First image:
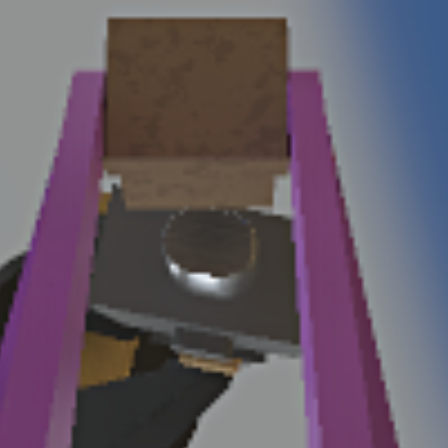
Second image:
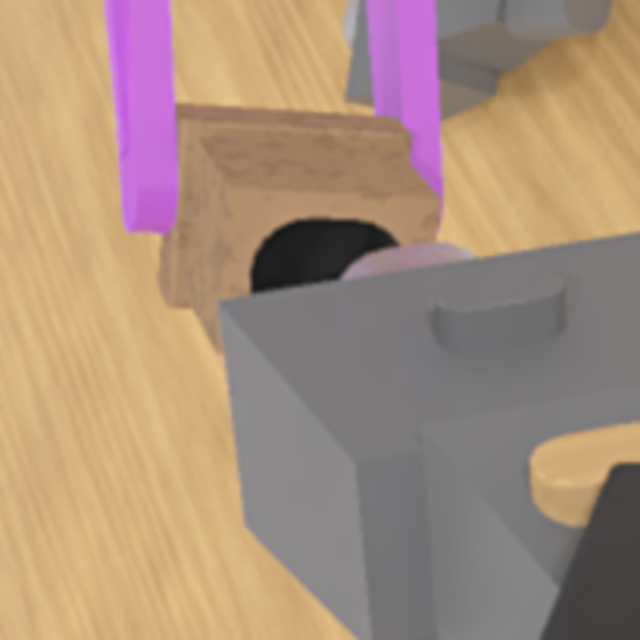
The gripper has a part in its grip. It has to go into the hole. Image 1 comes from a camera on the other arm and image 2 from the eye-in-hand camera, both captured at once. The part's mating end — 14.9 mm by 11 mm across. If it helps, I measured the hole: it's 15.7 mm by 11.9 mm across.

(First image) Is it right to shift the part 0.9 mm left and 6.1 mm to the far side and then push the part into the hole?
No. Tilt the part's back end 3° to the near side, pivoting on its tip. Roll it 11° clockwise, as seen from its back end. Then make that move, and slide it straight in.
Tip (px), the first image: (209, 242)
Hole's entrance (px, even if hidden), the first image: (199, 152)
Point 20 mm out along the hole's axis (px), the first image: (201, 197)
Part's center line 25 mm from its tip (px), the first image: (215, 276)
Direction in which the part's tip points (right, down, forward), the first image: [-0.03, -0.37, -0.93]
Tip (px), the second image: (410, 300)
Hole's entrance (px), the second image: (329, 276)
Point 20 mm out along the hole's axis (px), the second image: (380, 349)
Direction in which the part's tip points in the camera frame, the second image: [-0.41, -0.48, 0.78]
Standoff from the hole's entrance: 23.6 mm
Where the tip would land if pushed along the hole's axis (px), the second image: (347, 216)
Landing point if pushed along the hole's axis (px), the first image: (207, 192)
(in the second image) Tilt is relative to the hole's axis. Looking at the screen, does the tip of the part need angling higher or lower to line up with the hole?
Lower
